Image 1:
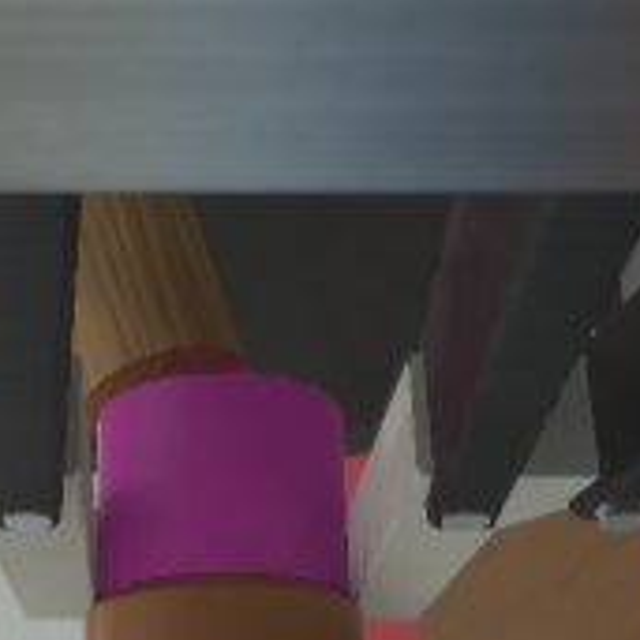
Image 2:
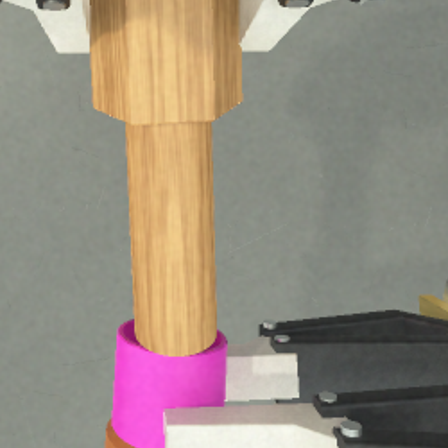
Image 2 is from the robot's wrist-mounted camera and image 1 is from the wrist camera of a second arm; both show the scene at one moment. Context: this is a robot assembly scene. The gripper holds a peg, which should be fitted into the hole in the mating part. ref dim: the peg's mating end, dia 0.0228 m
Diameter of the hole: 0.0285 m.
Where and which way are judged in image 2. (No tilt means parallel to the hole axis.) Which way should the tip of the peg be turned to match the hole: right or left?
Left

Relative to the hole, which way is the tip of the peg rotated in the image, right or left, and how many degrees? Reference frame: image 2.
Right, 4 degrees

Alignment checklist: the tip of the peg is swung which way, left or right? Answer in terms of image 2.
right

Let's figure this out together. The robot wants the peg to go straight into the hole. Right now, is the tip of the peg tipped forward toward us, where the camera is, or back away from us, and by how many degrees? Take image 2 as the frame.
Back away from us, 16 degrees.

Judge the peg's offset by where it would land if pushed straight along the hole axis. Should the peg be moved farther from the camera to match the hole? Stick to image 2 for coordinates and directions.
Yes

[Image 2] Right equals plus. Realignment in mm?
-1 mm

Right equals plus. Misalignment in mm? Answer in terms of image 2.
1 mm

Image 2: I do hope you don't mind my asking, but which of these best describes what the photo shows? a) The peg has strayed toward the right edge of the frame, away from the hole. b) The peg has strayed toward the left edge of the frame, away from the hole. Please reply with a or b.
a
